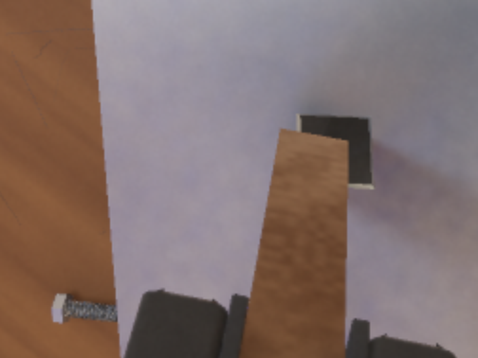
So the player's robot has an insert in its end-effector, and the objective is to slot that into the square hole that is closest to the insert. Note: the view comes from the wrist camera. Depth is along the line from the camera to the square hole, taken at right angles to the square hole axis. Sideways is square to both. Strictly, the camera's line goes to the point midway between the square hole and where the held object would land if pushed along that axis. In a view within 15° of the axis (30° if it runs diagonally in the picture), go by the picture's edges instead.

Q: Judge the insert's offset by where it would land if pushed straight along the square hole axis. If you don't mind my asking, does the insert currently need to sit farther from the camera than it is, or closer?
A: closer
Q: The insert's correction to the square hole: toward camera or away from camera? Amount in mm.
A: Toward camera, 1.2 mm.
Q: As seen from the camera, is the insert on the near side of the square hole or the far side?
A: far
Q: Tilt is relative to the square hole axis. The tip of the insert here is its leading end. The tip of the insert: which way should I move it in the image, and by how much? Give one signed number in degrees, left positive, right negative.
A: -8°
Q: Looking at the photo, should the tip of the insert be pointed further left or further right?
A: It should be pointed further right.
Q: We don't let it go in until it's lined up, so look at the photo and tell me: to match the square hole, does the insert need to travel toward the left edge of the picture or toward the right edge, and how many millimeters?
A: Toward the right edge, 2.6 mm
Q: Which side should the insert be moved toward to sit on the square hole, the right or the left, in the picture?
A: right
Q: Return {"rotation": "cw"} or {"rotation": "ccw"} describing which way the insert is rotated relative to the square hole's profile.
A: {"rotation": "cw"}
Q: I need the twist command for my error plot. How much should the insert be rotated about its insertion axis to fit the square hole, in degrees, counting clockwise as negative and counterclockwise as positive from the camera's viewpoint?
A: 12°
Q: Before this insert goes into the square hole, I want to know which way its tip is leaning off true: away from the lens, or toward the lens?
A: Away from the lens
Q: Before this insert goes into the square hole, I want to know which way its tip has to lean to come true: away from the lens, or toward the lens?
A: Toward the lens
